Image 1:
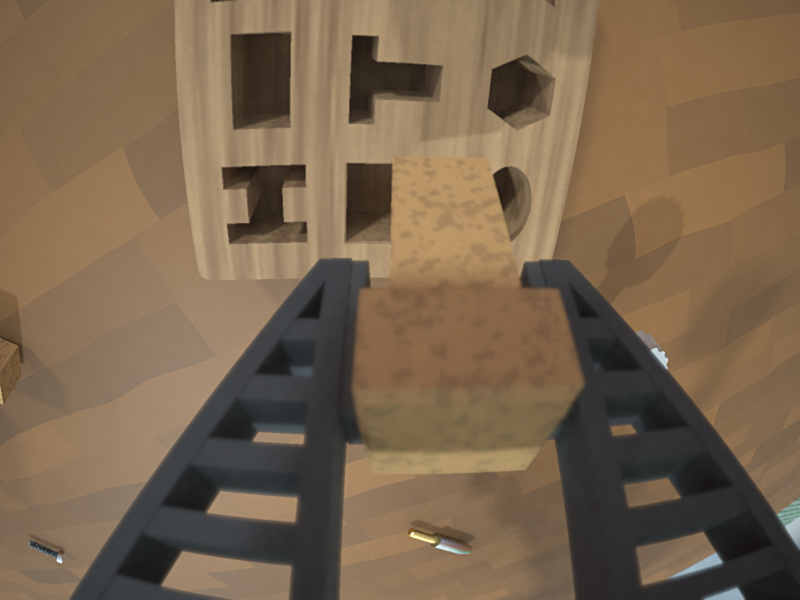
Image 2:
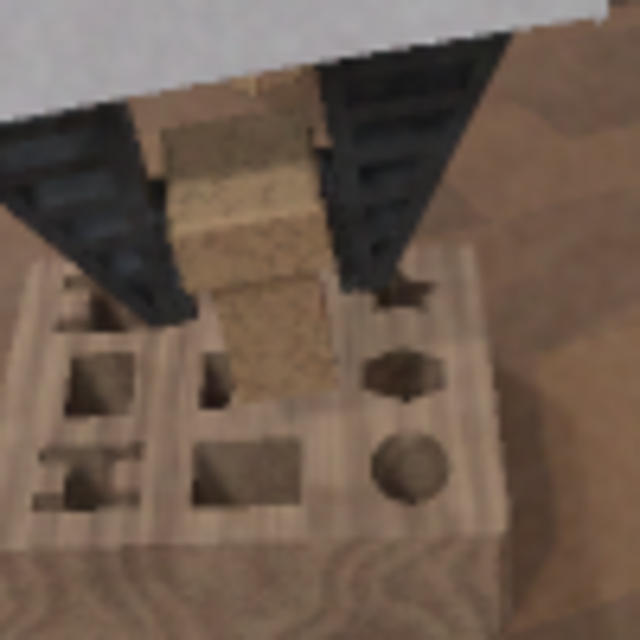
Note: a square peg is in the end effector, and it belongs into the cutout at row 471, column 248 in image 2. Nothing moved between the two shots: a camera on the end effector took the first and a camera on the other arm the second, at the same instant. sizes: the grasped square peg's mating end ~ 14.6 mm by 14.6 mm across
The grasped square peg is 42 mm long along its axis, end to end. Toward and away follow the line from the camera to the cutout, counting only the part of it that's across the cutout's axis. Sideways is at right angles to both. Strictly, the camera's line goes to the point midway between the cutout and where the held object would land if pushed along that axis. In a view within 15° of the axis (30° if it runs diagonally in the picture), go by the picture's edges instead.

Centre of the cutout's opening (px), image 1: [388, 204]
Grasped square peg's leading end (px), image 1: [438, 194]
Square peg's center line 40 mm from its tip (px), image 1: [458, 424]
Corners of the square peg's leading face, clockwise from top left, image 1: [392, 156], [487, 157], [477, 229], [393, 228]
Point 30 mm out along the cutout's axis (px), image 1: [412, 281]
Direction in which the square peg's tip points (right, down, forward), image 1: [0.00, -0.76, 0.65]
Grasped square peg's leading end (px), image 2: [285, 358]
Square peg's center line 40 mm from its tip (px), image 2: [241, 175]
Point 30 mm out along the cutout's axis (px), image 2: [237, 304]
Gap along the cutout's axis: 15 mm
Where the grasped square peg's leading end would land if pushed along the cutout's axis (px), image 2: [289, 439]
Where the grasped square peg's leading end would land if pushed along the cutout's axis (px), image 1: [421, 168]
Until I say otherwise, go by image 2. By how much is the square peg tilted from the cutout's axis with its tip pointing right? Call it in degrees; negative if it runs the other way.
7
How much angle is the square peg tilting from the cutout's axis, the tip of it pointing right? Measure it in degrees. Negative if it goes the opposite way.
7
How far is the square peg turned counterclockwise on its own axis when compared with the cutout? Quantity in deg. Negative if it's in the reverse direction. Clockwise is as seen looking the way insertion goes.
5
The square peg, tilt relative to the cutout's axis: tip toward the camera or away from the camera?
Away
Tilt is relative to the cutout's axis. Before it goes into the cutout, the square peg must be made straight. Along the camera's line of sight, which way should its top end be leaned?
Away from the camera
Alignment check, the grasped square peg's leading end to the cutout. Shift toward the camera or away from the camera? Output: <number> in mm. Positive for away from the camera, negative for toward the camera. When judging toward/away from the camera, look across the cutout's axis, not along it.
-7
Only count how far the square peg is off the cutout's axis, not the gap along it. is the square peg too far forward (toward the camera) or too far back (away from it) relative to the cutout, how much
too far back, 7 mm
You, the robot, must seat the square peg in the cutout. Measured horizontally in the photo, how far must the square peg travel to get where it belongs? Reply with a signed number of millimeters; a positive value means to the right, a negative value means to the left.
-6 mm
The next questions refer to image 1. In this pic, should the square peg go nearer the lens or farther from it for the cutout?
Farther
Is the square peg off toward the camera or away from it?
toward
